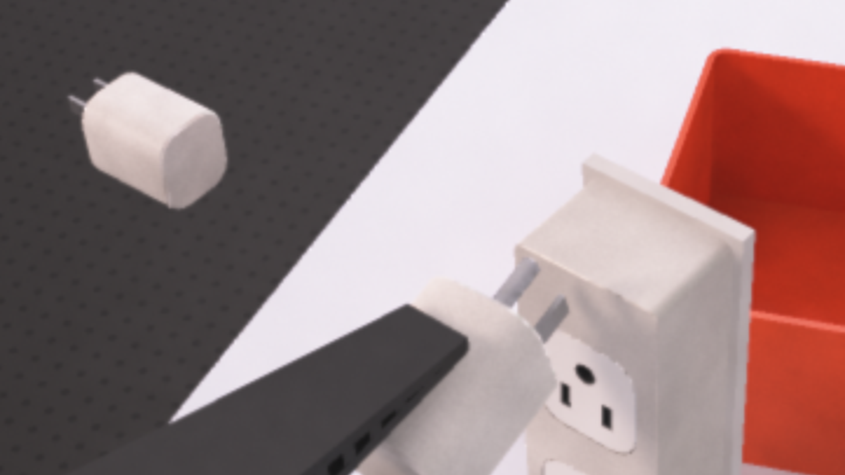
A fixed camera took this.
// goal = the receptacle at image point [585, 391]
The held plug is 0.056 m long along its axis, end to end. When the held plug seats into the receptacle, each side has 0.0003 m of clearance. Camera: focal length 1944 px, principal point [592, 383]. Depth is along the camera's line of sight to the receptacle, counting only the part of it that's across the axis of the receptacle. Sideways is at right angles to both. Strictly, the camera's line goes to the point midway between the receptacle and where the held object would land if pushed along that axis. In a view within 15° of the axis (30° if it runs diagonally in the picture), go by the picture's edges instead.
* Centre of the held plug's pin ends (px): [538, 277]
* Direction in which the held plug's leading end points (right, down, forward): [0.57, -0.76, 0.32]
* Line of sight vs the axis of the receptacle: 58°
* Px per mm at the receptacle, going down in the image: 4.1
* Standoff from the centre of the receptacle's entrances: 11.7 mm
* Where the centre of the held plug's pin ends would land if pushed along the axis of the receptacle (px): [570, 249]
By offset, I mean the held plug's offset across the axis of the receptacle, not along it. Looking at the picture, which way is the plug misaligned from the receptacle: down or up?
Up
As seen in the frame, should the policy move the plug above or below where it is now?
Below
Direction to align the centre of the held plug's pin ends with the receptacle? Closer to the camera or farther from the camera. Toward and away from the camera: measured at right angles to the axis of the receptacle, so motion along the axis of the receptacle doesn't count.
Farther
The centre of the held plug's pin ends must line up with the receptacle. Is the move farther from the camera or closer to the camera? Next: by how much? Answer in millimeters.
Farther, 35.7 mm
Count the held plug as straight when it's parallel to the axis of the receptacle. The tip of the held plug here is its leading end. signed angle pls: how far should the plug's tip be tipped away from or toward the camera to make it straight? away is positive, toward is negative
+13°
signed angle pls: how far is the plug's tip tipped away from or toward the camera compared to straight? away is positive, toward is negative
-13°
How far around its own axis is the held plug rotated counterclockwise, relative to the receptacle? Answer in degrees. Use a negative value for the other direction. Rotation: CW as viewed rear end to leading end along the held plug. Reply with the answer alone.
-1
